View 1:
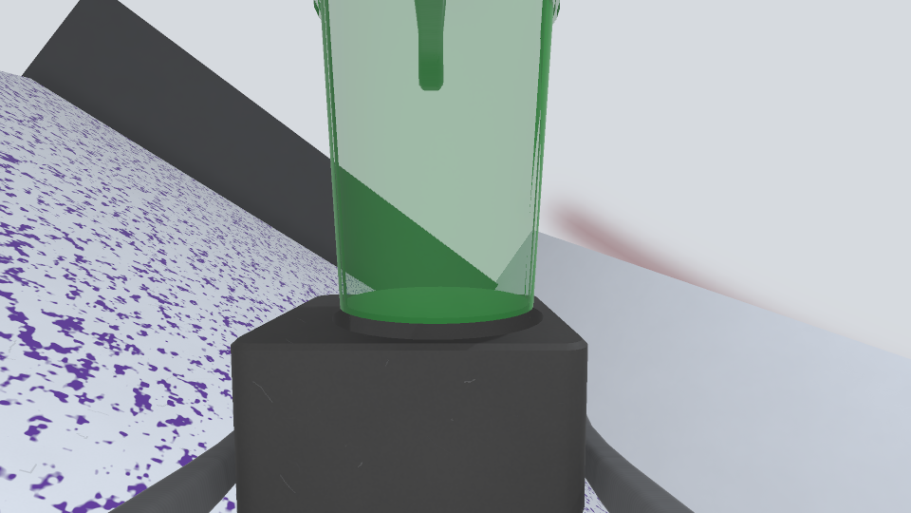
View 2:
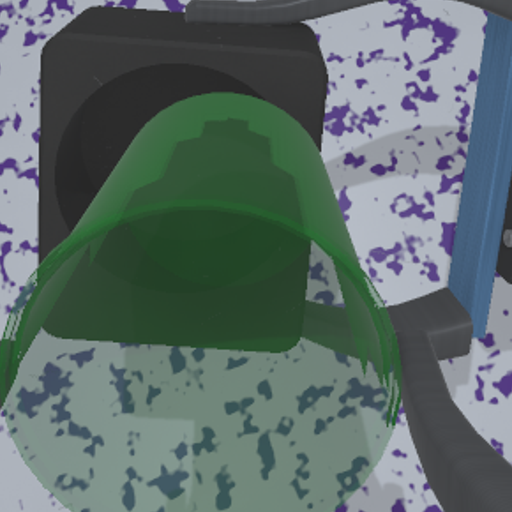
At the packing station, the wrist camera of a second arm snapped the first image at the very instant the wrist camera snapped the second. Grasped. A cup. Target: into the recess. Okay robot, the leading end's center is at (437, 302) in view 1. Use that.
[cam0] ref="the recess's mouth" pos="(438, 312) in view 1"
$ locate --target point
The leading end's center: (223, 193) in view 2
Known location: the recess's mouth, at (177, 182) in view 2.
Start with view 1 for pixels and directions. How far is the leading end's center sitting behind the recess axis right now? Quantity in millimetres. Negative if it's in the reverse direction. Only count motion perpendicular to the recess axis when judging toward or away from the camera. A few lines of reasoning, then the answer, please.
View 1: leading end at (437, 302), recess at (438, 312)
View 2: leading end at (223, 193), recess at (177, 182)
Let g be the gap along the axis, d the offset away from view 1's camera, and s the offset to the right in view 1
s ≈ -0.3 mm
In view 1 it looks 2.6 mm out along the axis: 0.98 g + 0.2 d = 2.6
In view 2 it looks 11.3 mm across the axis (right is positive): -0.98 d - 0.22 s = 11.3
Solving: g = 5.0 mm, d = -11.5 mm
Answer: -11.5

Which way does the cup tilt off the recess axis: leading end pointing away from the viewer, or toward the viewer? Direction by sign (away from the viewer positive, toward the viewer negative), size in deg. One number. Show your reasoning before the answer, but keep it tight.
If it were straight, the cup would be seen about 80° from end-on
It's seen about 80° from end-on
Its tail end leans 80 - 80 = 0°
Answer: 0

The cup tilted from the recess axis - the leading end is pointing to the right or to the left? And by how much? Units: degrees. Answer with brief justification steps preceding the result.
Leading end at (437, 302)
50 mm back along its center line: (437, 110)
If it were straight, that would be at (436, 110)
The difference has a component of 1.0 px to the right
At about 3.88 px/mm, that's 1.0 / 3.88 = 0.3 mm
Its tail end leans asin(0.3 / 50) = 0° that way
Answer: 0 degrees

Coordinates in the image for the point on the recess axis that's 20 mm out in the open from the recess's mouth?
(438, 244)

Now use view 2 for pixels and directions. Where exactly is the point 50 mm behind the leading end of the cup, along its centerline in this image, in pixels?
(210, 301)

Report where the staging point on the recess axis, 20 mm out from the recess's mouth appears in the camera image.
(169, 216)

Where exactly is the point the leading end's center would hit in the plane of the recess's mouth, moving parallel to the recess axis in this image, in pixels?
(224, 185)

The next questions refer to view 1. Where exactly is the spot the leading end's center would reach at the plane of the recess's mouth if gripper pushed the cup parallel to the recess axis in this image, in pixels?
(437, 321)

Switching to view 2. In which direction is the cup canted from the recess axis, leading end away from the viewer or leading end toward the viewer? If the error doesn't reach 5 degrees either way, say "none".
none
